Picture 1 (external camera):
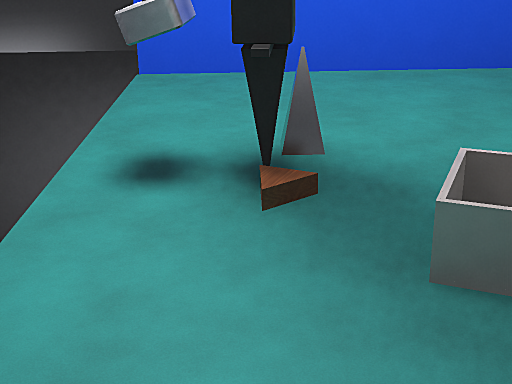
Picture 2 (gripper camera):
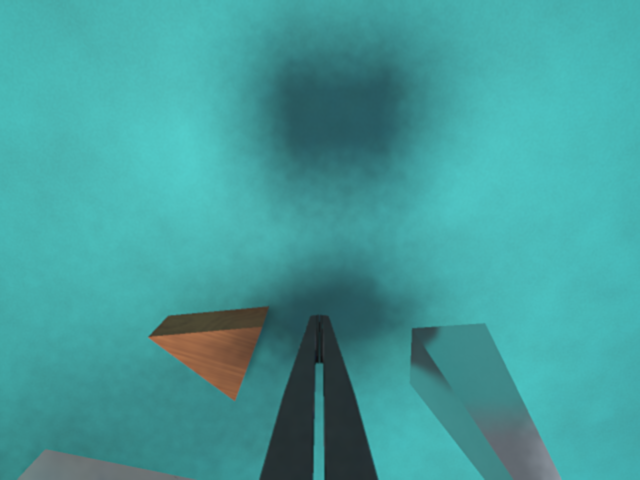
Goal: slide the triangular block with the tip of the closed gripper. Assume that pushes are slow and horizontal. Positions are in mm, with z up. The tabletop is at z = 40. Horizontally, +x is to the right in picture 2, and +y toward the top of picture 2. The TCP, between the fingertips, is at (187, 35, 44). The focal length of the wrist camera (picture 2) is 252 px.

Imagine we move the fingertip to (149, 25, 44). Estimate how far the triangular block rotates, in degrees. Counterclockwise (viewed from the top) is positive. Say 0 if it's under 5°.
21
